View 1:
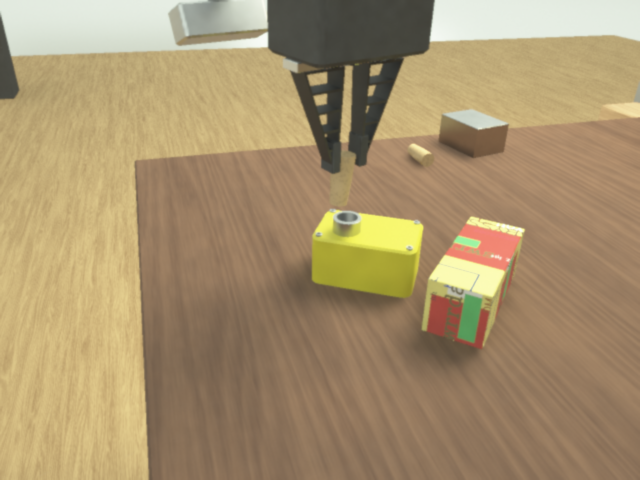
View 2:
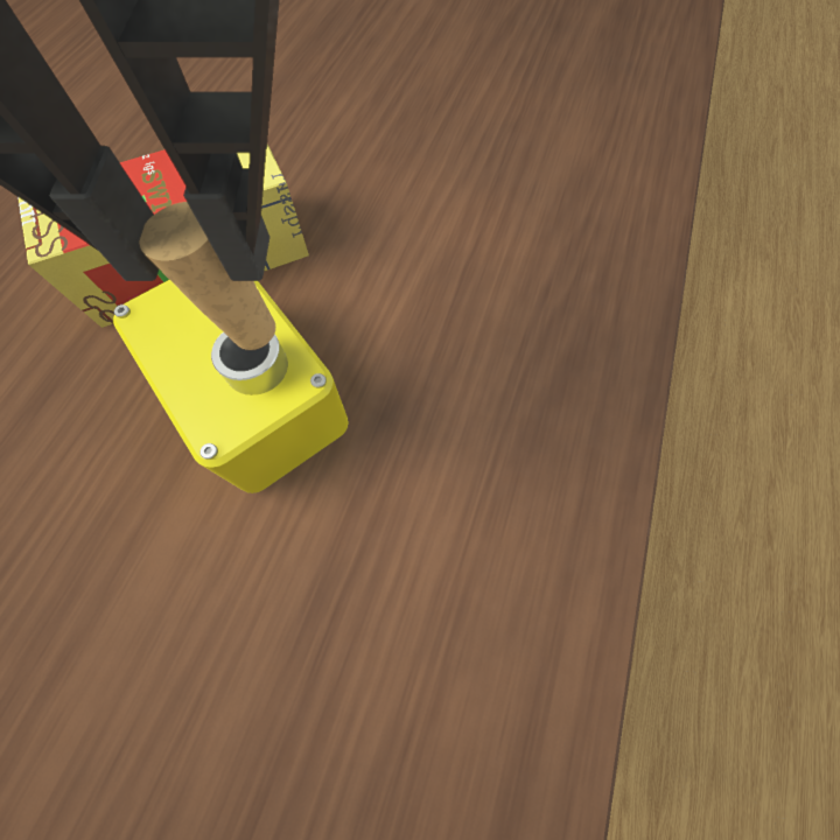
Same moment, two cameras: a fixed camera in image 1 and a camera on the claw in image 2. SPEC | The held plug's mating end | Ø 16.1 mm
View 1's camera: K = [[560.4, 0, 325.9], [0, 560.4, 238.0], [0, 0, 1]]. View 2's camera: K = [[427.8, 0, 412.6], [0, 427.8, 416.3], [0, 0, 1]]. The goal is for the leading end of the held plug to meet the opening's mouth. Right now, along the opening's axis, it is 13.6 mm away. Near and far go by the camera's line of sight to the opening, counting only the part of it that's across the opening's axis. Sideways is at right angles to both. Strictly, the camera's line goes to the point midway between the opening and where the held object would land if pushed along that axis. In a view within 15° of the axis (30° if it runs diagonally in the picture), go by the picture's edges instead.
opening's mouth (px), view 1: [347, 217]
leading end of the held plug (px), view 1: [338, 202]
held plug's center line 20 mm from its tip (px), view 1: [341, 178]
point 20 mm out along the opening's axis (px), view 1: [348, 193]
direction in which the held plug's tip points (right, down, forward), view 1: [-0.10, 0.90, 0.43]
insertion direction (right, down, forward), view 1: [-0.02, 0.87, 0.49]
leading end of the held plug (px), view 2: [254, 330]
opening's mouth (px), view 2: [244, 349]
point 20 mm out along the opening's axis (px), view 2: [219, 313]
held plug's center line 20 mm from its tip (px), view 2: [220, 286]
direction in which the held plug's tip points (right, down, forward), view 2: [0.10, 0.39, 0.92]
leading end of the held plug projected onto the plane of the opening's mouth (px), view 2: [268, 354]
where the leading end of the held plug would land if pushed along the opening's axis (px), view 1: [337, 218]
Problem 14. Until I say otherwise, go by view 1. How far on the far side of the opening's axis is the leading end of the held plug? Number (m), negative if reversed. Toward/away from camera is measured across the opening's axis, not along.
-0.0039
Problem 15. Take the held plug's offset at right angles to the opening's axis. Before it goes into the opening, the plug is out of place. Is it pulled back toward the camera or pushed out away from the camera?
Pulled back
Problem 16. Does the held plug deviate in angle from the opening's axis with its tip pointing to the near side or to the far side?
near side
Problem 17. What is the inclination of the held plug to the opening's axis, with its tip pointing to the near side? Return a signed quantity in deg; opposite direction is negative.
4
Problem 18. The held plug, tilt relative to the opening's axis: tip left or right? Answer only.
left
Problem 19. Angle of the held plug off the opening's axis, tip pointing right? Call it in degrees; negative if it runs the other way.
-5
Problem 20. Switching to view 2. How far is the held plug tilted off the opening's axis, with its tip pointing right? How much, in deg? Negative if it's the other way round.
5
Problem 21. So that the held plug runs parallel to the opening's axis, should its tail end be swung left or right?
right
